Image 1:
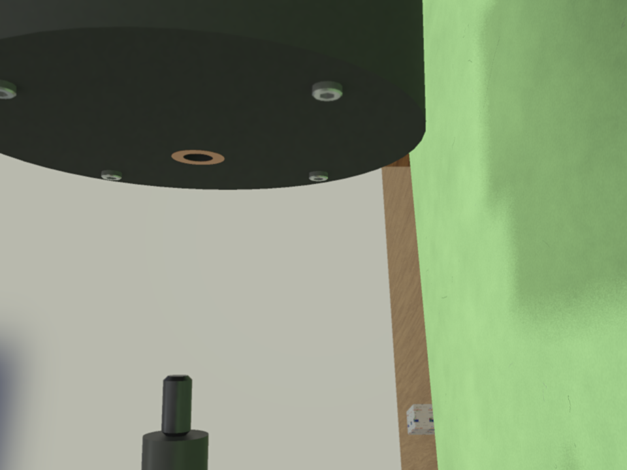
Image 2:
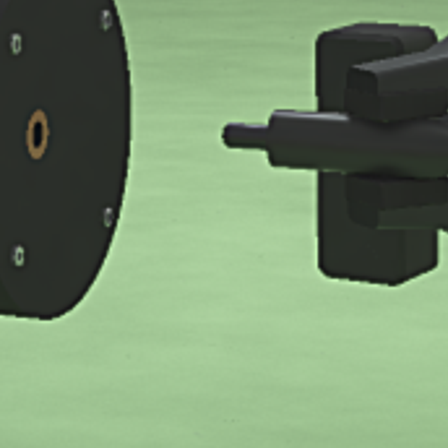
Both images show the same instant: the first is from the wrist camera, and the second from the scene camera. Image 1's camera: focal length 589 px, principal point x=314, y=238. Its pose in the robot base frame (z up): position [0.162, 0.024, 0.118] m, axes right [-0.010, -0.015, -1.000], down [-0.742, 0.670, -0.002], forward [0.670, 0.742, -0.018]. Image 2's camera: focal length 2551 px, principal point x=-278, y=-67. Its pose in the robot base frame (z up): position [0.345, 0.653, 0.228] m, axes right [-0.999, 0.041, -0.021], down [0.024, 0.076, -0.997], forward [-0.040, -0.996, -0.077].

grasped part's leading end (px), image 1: x=177, y=375
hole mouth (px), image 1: x=198, y=157
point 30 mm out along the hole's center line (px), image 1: x=193, y=306
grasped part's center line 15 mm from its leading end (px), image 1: x=175, y=456
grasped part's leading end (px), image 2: x=225, y=134
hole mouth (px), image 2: x=37, y=134
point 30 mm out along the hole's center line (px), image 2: x=166, y=143
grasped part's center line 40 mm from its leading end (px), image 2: x=413, y=147
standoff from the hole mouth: 43.1 mm
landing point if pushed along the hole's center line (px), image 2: x=37, y=122
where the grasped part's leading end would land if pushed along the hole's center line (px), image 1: x=184, y=157
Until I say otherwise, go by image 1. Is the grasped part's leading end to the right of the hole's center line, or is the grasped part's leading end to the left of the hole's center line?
left
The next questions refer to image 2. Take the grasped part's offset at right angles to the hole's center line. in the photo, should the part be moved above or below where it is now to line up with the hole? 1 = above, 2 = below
2
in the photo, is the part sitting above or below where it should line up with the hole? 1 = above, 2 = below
1
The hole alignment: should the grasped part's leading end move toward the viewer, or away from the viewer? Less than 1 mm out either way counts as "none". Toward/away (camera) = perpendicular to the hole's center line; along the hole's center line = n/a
none
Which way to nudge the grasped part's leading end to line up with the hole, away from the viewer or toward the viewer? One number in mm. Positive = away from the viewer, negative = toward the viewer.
0.3
